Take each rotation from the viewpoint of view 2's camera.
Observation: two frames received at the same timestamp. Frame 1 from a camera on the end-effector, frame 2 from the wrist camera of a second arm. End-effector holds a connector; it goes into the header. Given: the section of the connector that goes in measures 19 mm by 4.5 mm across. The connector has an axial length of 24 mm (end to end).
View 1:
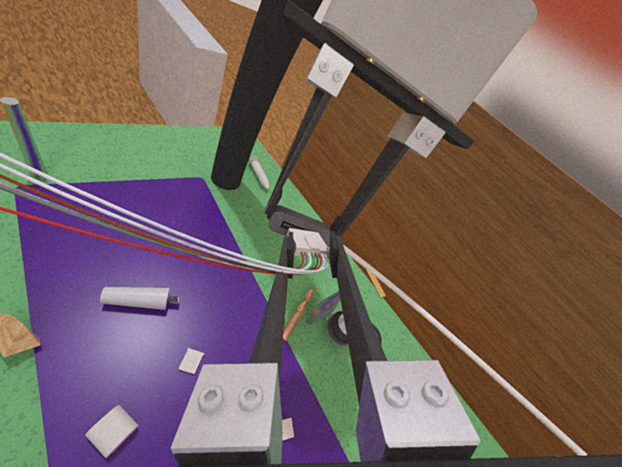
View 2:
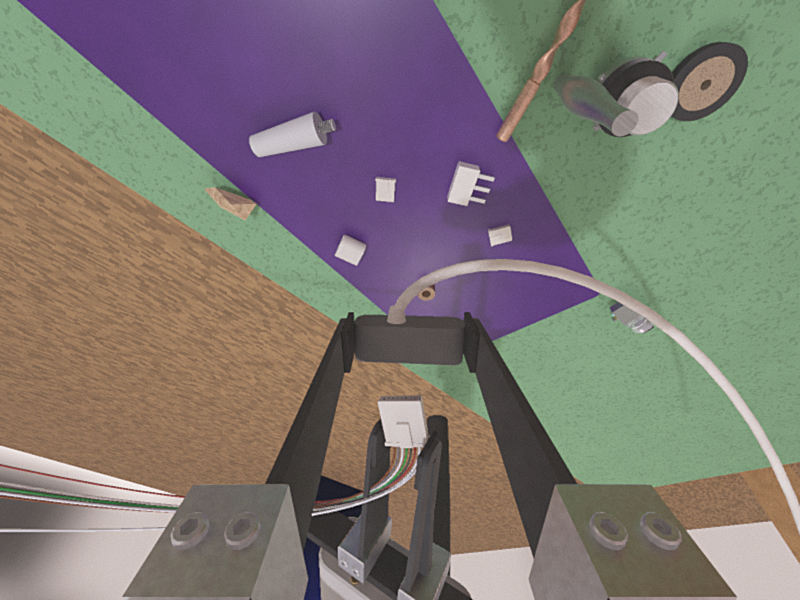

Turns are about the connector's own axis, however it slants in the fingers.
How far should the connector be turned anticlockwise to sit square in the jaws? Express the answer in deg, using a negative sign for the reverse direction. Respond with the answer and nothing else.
-17
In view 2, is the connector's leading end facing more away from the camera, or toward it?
Toward
